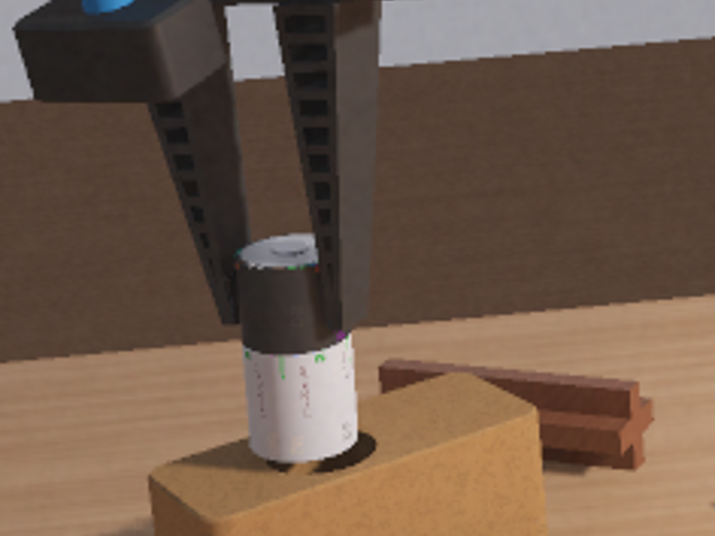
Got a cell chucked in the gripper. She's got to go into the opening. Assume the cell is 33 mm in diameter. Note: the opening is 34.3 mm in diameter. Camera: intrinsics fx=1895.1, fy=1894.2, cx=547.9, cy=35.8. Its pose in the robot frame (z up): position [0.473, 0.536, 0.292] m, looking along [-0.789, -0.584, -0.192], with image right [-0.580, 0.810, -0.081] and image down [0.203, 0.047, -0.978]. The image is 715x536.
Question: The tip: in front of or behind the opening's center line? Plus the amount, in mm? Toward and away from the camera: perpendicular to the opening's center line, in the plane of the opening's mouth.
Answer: Hard to tell from this view: somewhere between 5.0 mm in front and 5.0 mm behind. A closer look or another angle would help.
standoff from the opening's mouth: 3.8 mm

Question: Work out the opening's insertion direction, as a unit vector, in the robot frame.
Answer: [0.00, 0.00, -1.00]
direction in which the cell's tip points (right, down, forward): [0.04, 0.98, 0.21]
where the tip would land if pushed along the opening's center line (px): (305, 451)
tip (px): (304, 440)

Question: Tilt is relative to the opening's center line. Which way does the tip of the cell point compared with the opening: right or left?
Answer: Left

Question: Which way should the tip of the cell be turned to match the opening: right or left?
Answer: Right
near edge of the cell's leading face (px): (306, 462)
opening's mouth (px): (321, 451)

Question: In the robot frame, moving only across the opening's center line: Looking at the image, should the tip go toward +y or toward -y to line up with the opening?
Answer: +y
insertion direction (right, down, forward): [0.08, 0.98, 0.19]
